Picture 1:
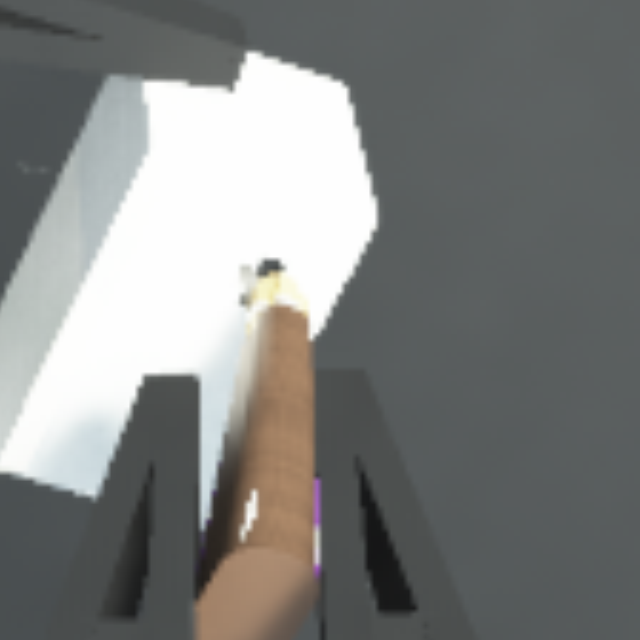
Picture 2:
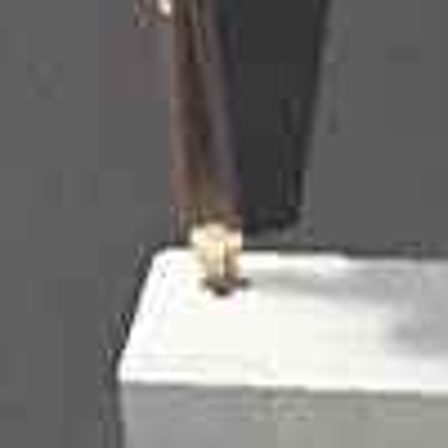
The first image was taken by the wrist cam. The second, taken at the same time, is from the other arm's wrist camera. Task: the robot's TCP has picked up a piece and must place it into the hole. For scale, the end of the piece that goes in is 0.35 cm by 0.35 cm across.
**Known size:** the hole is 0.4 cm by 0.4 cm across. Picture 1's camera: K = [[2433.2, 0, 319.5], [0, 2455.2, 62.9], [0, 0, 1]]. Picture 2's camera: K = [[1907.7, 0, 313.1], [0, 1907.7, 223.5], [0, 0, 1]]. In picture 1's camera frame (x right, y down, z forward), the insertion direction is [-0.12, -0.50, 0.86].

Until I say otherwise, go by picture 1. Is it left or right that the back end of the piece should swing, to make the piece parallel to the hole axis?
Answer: right
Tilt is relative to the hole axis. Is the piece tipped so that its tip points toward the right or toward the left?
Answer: Its tip points toward the right.
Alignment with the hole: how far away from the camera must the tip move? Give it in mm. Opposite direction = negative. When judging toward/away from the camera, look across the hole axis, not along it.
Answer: 0.1
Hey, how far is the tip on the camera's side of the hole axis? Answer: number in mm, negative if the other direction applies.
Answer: 0.1
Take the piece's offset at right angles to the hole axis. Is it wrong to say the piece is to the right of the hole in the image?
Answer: No
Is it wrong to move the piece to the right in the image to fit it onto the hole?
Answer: Yes
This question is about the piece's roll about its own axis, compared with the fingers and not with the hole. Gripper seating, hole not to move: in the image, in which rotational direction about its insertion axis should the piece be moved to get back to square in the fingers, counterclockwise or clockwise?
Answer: Counterclockwise
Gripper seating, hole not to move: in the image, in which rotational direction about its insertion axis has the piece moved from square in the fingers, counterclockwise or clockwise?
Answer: Clockwise
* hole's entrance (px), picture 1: x=263, y=284
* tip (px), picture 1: x=280, y=281
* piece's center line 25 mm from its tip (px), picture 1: x=257, y=552
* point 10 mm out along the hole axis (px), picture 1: x=279, y=378
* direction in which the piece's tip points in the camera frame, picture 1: [0.04, -0.53, 0.85]
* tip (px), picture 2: x=216, y=274
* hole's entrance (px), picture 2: x=224, y=284
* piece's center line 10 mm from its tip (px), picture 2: x=219, y=174
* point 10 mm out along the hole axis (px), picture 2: x=216, y=173
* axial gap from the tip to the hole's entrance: 0.2 mm
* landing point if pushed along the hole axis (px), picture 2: x=216, y=277
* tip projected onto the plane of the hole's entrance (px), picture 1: x=280, y=279
